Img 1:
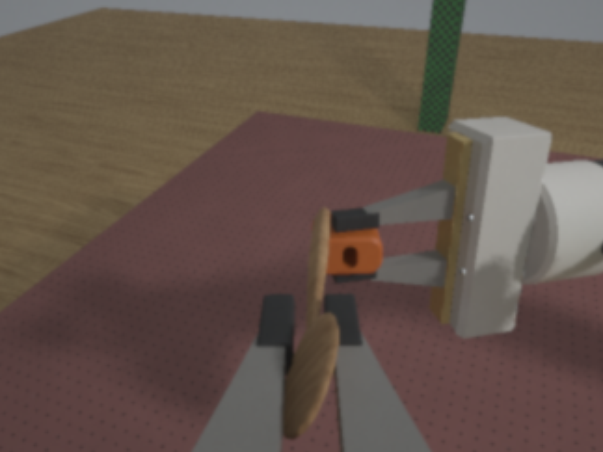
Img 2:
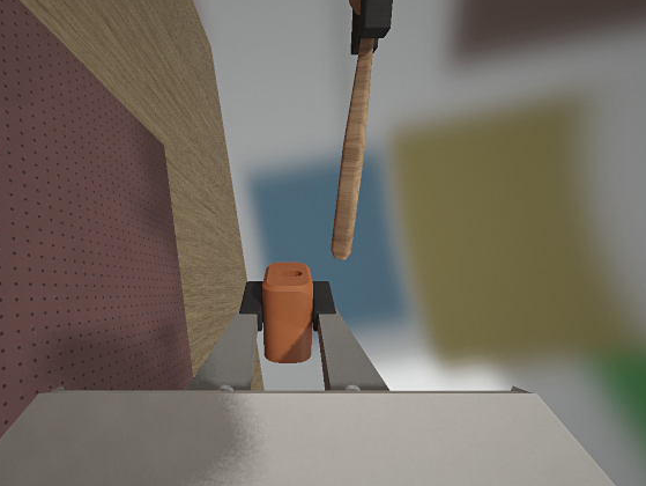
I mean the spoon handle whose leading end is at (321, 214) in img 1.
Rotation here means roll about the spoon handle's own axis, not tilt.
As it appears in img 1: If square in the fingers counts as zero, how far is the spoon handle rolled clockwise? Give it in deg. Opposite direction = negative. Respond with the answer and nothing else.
31

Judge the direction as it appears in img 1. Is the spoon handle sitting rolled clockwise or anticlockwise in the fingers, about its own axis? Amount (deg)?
clockwise, 31°

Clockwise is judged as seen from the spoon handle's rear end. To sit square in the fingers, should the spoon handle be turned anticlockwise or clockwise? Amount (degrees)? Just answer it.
anticlockwise, 31°

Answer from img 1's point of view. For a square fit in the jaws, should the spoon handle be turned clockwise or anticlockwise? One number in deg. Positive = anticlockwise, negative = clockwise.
31
